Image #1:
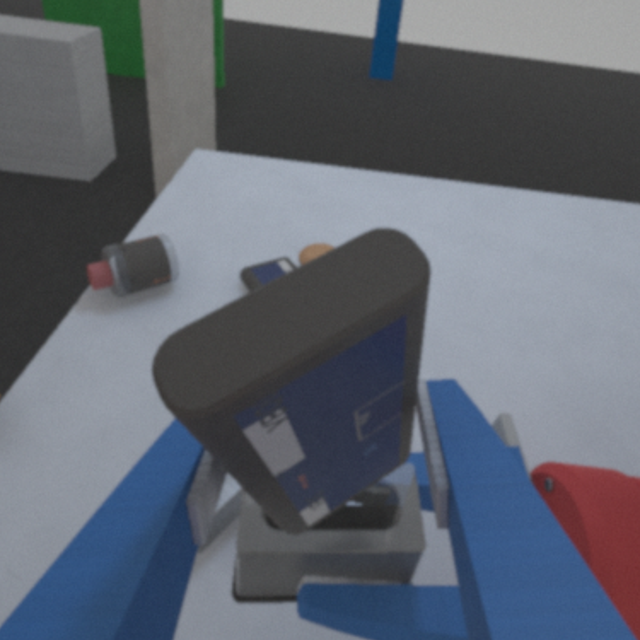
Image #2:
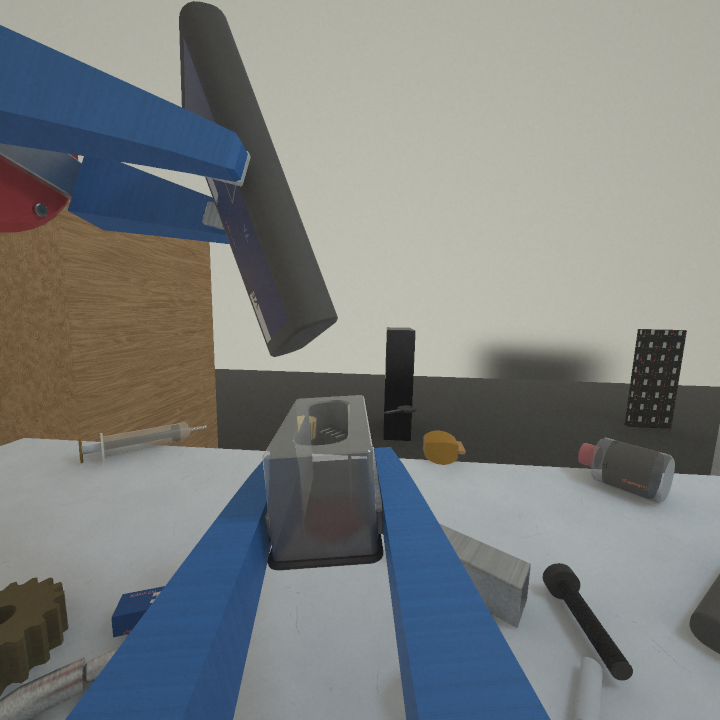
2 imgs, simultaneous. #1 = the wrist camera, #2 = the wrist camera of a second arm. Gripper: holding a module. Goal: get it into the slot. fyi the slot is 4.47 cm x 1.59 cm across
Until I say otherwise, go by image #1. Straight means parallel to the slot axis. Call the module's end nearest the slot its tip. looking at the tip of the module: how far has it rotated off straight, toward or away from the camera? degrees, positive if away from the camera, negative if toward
+19.1°

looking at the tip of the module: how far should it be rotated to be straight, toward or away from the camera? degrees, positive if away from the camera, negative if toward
-19.1°

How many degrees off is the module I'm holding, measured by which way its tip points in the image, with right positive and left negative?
6.6°

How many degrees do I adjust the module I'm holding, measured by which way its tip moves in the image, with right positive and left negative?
-6.6°

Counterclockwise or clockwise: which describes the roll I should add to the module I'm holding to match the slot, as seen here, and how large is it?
Clockwise, 28.9°.

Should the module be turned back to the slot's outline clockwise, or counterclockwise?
clockwise

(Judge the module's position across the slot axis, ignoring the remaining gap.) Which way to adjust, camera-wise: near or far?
Far.

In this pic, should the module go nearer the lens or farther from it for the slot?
Farther

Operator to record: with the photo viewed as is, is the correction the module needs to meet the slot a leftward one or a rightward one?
Leftward

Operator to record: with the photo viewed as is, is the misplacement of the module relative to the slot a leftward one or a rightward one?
Rightward

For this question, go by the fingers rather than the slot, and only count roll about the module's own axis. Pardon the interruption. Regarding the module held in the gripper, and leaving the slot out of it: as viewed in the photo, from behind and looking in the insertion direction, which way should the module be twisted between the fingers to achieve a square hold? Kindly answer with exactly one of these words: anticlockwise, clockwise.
clockwise
